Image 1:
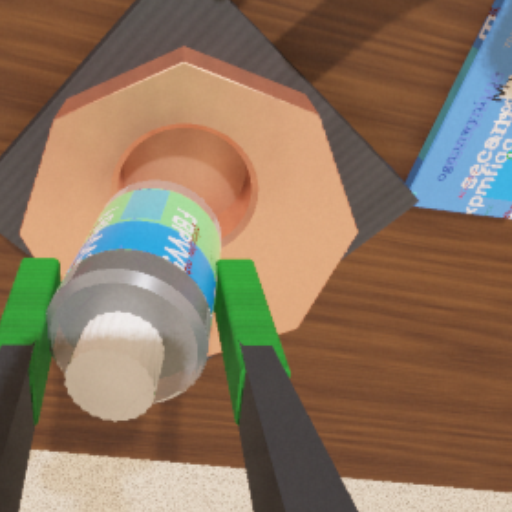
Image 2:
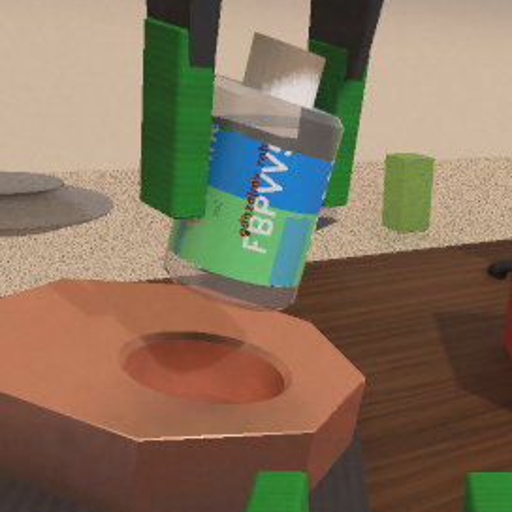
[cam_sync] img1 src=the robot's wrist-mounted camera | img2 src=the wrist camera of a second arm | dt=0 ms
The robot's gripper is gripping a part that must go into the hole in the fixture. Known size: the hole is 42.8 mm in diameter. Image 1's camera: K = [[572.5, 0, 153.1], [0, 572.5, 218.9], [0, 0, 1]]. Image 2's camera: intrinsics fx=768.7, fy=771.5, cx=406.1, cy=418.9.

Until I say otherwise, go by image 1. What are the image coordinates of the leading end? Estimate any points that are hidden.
[160, 235]
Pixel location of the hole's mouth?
[183, 194]
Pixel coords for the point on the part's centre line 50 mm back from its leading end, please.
[123, 343]
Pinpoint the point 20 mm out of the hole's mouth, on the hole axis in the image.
[183, 224]
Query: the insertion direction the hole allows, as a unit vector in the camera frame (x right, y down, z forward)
[0.05, -0.47, 0.88]
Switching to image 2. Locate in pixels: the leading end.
[228, 288]
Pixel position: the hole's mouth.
[207, 364]
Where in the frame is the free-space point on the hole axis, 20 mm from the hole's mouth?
[216, 296]
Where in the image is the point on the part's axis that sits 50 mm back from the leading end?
[276, 100]
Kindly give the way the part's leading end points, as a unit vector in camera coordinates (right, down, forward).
[-0.32, 0.88, 0.35]
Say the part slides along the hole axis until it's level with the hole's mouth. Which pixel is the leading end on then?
[219, 356]
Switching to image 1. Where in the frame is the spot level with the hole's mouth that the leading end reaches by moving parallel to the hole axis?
[162, 204]
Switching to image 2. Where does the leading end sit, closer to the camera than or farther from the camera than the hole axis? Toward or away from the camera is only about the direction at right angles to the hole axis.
Farther
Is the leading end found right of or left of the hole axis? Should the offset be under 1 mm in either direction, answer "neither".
Right
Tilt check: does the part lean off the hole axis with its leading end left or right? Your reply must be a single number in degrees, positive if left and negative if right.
6
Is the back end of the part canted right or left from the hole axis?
Right
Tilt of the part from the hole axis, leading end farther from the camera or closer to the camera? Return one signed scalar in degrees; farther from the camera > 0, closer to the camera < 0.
-3
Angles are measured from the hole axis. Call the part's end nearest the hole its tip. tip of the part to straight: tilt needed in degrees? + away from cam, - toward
+3°
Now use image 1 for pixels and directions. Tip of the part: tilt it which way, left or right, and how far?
7° to the left
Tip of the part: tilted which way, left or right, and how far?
7° to the right
